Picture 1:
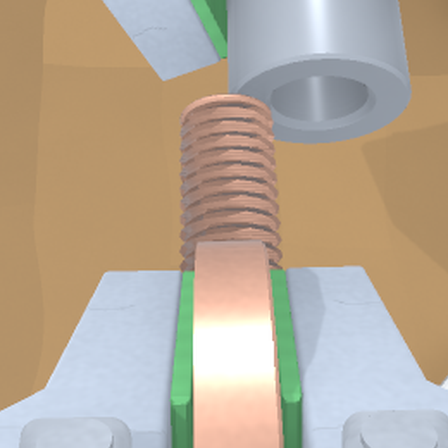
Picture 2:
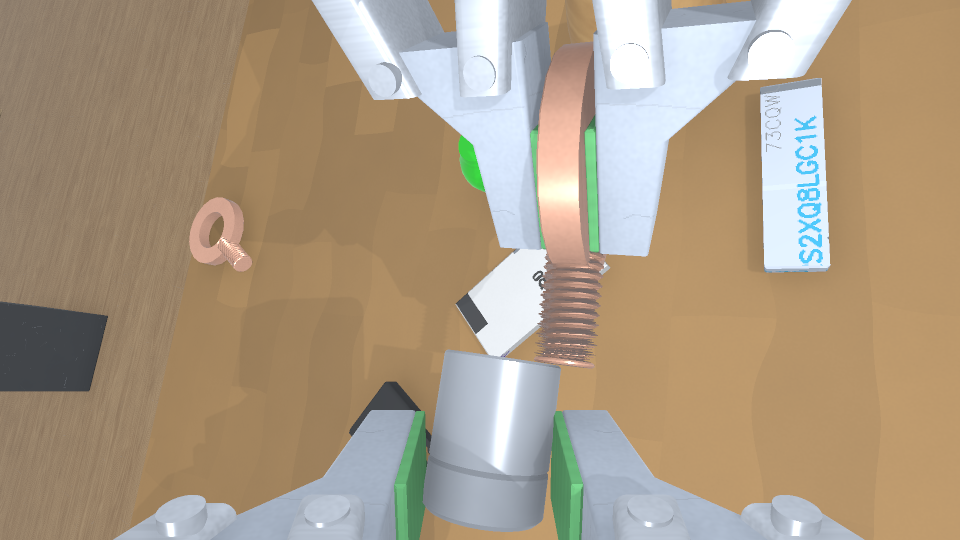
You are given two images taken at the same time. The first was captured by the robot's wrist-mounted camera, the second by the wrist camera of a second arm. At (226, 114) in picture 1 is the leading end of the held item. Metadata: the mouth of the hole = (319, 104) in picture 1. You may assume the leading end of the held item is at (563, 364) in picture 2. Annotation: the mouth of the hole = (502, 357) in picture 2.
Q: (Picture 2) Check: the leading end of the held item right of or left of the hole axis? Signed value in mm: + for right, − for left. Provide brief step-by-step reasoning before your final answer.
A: Tip at (563, 364), hole at (502, 357)
Gap along the axis ≈ 0.2 mm
Pushed straight in, it lands at (563, 366)
Its miss has a component of 61.2 px right
Scale that way ≈ 6.22 px/mm
Offset = 61.2 / 6.22 = 9.8 mm
So: 9.8
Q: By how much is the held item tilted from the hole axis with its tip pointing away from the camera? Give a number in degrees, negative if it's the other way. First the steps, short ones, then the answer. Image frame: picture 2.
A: Tip at (563, 364)
50 mm back along its center line: (592, 79)
If it were straight, that would be at (597, 79)
The difference has a component of 0.7 px away from the camera
At about 3.15 px/mm, that's 0.7 / 3.15 = 0.2 mm
Its tail end leans asin(0.2 / 50) = 0° that way
So: 0
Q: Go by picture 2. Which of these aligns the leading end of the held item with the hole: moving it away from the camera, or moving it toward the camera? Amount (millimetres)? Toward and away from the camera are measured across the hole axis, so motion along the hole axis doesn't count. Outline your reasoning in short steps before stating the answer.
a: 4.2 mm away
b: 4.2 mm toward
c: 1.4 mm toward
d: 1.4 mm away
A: Picture 2: tip at (563, 364), hole at (502, 357)
Picture 1: tip at (226, 114), hole at (319, 104)
Let g be the gap along the axis, d the offset away from picture 2's camera, and s the offset to the right in picture 2
s ≈ 9.9 mm
In picture 2 it looks 0.2 mm out along the axis: 1.0 g - 0.01 d = 0.2
In picture 1 it looks 0.3 mm out along the axis: 0.88 g + 0.47 d + 0.08 s = 0.3
Solving: g = 0.2 mm, d = -1.4 mm
So: d
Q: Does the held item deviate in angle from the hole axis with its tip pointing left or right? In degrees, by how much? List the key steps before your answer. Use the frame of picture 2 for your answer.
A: Tip at (563, 364)
50 mm back along its center line: (592, 79)
If it were straight, that would be at (597, 79)
The difference has a component of 5.1 px left
At about 5.74 px/mm, that's 5.1 / 5.74 = 0.9 mm
Its tail end leans asin(0.9 / 50) = 1° that way, so its tip points right
So: 1° right
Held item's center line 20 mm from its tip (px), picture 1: (232, 303)
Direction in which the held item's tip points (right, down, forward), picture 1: [-0.04, -0.84, 0.55]
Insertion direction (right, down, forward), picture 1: [-0.02, -0.84, 0.55]
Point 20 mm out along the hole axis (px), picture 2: (519, 239)
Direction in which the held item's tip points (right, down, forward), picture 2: [-0.13, 0.98, -0.18]
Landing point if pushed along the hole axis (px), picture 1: (226, 112)
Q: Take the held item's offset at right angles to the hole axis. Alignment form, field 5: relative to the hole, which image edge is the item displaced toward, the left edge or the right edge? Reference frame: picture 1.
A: Left edge
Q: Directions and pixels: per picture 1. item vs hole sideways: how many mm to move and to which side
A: 9.9 mm, right
